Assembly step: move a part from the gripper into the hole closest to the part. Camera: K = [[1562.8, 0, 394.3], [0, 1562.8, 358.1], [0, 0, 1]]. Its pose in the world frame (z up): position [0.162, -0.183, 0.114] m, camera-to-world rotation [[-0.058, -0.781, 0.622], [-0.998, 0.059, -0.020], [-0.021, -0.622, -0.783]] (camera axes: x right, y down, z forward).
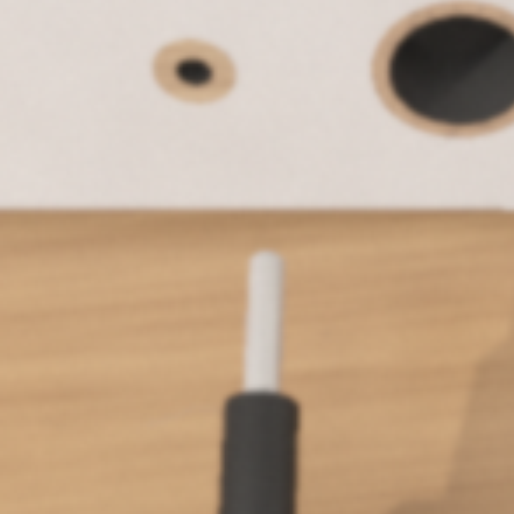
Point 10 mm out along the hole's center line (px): (185, 128)
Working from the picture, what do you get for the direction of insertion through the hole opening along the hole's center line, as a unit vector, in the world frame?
[1.00, -0.08, 0.00]
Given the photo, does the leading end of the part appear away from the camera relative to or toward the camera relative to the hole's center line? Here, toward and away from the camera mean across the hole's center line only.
Toward
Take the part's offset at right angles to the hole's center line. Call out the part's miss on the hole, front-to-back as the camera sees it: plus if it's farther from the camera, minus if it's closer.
-2.0 mm
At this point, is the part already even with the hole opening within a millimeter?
No
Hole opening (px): (194, 72)
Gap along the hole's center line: 30.6 mm
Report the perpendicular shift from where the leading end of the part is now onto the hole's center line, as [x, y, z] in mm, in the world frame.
[0.9, 11.3, 0.2]
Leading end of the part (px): (267, 258)
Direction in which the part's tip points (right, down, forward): [0.00, -0.90, 0.44]
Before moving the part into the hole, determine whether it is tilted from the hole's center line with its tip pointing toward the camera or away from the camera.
Toward
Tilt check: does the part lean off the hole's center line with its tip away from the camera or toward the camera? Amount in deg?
Toward, 12°
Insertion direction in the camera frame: [0.02, -0.78, 0.62]
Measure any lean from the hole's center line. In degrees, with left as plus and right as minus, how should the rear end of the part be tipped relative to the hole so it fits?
+3°
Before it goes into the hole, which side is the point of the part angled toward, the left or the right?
It's angled toward the left.
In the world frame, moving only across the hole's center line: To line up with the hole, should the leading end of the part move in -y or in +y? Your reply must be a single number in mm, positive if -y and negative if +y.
-11.3
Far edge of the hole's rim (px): (192, 86)
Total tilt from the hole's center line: 12°
